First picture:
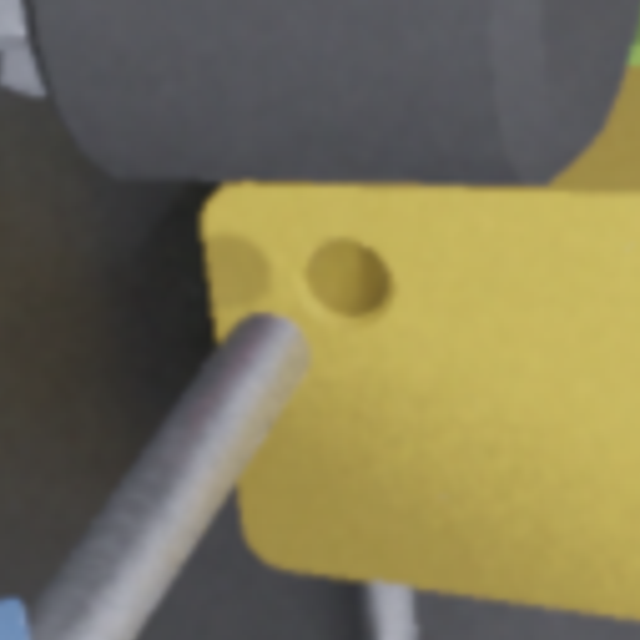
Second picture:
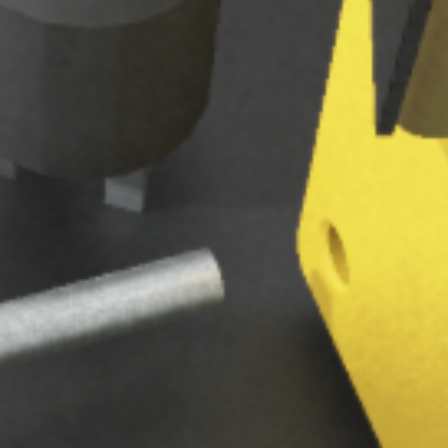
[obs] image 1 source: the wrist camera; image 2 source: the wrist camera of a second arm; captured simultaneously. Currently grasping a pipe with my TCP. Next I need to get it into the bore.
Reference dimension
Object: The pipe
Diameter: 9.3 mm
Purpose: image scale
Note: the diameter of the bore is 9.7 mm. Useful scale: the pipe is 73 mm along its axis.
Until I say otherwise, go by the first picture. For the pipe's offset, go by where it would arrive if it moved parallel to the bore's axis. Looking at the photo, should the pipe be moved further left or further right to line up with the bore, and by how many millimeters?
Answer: Further right, 2.7 mm
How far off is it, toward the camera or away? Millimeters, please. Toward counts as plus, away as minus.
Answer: +1.6 mm
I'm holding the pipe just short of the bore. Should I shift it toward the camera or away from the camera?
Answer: I should shift it away from the camera.
